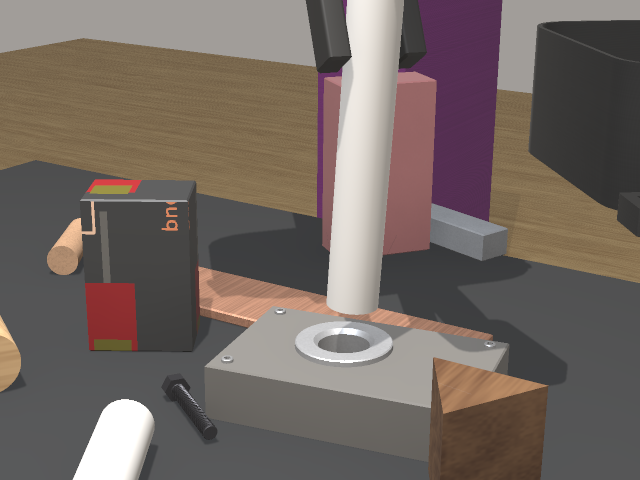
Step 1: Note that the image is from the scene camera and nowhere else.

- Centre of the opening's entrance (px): [343, 340]
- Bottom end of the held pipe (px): [352, 304]
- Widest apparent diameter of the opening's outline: 52 px
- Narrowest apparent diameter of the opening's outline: 21 px
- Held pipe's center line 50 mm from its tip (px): [363, 156]
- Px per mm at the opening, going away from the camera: 1.2
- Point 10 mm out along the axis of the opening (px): [344, 312]
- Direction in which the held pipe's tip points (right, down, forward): [-0.06, 0.94, 0.33]
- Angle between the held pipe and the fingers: 30.3°
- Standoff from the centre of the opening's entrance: 0.0135 m
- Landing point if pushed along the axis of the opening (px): [351, 342]
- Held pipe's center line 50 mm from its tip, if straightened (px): [355, 156]

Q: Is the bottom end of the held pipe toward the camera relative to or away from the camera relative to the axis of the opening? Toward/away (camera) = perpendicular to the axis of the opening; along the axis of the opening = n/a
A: Toward

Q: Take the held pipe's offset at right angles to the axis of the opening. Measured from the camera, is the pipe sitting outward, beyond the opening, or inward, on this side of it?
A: Inward

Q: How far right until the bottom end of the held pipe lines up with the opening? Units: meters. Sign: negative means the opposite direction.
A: -0.0025

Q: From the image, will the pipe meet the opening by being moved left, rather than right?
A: Yes

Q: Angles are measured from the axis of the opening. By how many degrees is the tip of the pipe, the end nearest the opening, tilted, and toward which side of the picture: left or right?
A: 3.0° to the left

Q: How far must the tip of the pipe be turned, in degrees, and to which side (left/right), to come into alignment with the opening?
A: 3.0 degrees, right

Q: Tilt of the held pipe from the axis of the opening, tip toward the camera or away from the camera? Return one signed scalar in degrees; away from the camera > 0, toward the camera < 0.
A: 0.4
